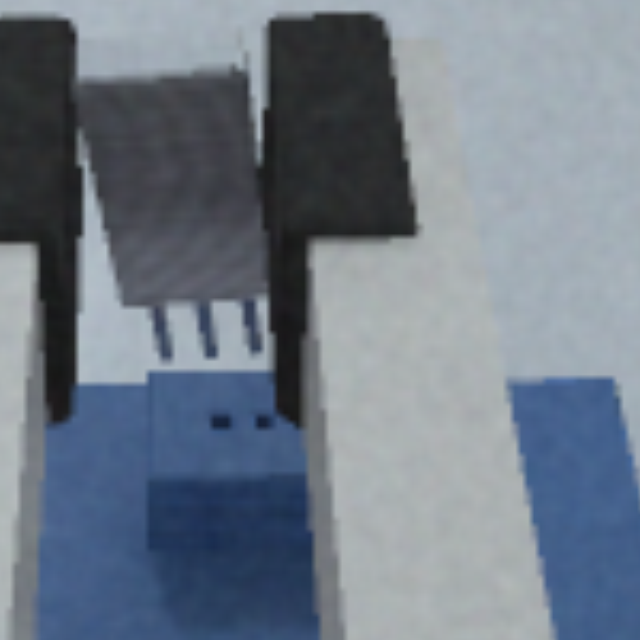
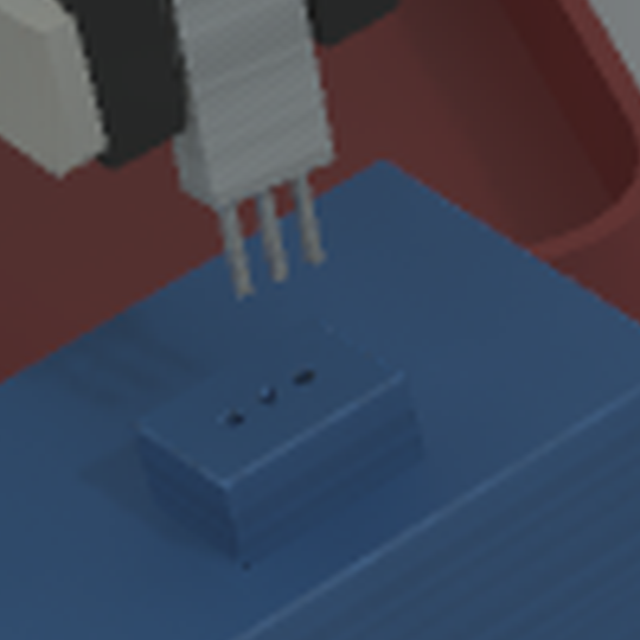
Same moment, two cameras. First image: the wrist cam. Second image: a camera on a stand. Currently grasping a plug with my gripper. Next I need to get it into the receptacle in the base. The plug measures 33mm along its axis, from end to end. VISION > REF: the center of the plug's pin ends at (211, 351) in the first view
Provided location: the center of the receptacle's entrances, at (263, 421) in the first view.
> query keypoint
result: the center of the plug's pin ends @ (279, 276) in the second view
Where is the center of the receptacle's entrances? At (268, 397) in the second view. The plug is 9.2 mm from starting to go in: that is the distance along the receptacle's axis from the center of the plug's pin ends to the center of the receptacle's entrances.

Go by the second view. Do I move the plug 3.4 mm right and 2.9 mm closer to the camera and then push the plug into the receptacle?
Not yet. That move goes the wrong way. Swing the plug's top 3° left and 8° closer to the camera, pivoting on its tip. Move the plug 3.4 mm left and 2.9 mm closer to the camera. Then slide it straight in.
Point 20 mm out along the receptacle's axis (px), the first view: (269, 245)
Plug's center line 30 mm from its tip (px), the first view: (162, 86)
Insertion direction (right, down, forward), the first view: [0.00, 0.77, 0.63]
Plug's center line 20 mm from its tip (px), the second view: (233, 46)
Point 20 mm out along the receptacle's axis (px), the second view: (213, 194)
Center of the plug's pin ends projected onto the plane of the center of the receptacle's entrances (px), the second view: (303, 367)
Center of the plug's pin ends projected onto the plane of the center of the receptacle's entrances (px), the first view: (210, 429)

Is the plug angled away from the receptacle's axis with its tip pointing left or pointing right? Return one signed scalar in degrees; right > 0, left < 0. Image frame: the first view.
6

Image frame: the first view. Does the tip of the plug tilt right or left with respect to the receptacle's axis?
Right

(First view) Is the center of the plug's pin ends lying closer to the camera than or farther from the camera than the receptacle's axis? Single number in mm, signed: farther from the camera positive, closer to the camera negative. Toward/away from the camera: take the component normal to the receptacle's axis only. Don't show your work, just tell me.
-1.0
